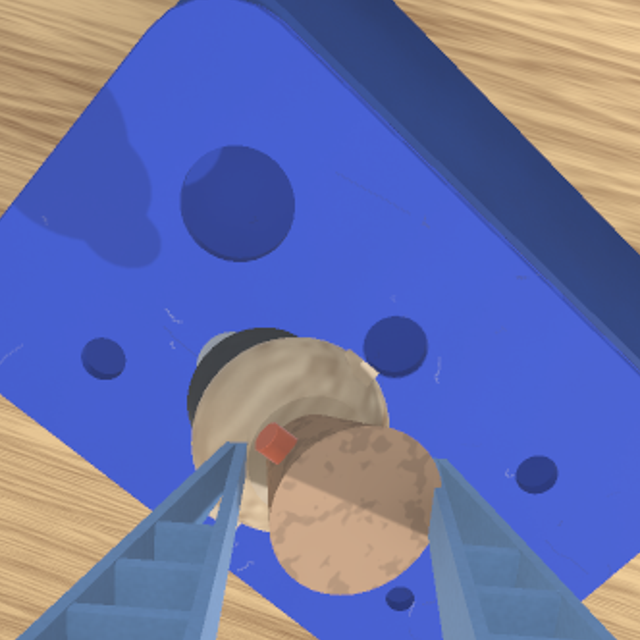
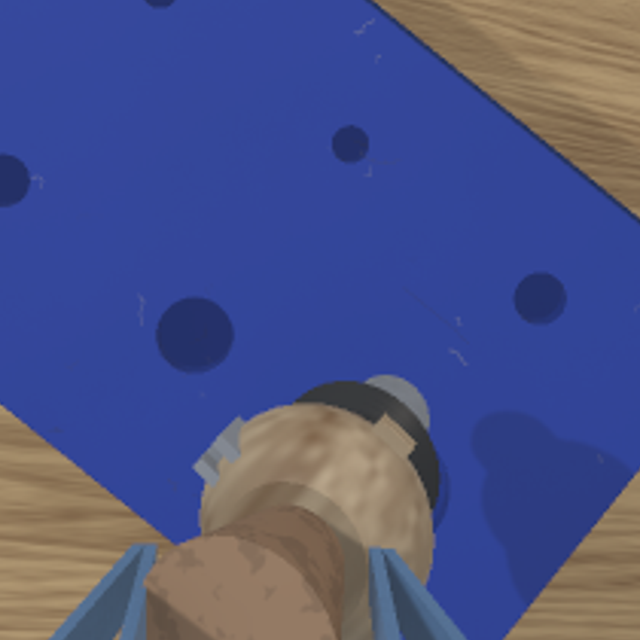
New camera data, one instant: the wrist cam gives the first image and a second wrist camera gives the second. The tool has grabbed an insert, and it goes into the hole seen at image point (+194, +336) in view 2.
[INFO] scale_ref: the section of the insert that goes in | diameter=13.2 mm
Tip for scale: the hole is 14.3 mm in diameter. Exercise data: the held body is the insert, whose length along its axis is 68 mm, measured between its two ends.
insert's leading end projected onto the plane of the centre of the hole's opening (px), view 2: (376, 356)
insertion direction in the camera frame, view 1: [0.00, -0.39, 0.92]
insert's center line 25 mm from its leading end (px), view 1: (266, 406)
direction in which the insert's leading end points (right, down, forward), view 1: [-0.34, -0.35, 0.87]
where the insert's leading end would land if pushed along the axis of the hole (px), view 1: (243, 321)
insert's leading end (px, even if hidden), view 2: (390, 413)
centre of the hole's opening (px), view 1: (395, 347)
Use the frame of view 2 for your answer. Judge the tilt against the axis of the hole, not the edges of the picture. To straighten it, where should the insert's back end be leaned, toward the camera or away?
It should be leaned toward the camera.
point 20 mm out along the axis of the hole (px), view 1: (401, 377)
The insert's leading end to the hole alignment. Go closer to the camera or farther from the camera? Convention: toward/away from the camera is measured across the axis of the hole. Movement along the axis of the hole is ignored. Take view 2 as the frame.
closer
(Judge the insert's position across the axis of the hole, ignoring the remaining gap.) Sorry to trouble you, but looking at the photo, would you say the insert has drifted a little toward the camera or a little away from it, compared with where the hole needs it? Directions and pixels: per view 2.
away
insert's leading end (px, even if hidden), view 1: (229, 364)
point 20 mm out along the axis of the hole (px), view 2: (186, 370)
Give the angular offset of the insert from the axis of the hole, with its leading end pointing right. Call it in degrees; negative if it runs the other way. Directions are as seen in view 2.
+20
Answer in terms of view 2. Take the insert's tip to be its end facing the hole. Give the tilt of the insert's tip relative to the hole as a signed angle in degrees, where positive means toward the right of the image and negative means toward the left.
+20°
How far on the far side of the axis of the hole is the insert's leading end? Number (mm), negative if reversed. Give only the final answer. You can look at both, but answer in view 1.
-4.2
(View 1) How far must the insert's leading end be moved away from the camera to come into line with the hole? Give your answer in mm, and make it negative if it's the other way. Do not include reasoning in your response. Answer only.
+4.2
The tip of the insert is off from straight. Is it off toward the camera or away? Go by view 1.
away
